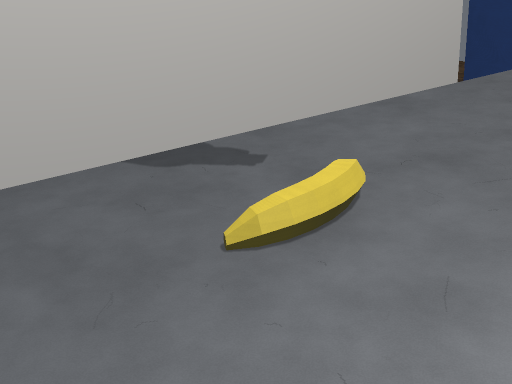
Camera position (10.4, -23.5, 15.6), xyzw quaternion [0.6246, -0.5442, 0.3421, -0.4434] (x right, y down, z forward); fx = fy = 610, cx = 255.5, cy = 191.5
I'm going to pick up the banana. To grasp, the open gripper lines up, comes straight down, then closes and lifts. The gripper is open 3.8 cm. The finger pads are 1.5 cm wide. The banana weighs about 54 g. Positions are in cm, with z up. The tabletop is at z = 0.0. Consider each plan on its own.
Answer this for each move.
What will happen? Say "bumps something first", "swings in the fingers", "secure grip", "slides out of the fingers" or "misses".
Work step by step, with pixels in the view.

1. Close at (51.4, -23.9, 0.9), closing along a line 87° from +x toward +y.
Open fingertips: (346, 165) and (401, 167)
Their height above the table: 0.9 cm
Way in: a finger hits the banana at (343, 163).
Answer: bumps something first

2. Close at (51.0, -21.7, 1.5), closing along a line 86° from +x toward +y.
Open fingertips: (315, 159) and (369, 160)
Their height above the table: 1.5 cm
Way in: clear.
The fingers overlap it by 0.2 cm from their tips.
They meet a corner or a slope.
That's too steep for friction to hold.
Answer: slides out of the fingers
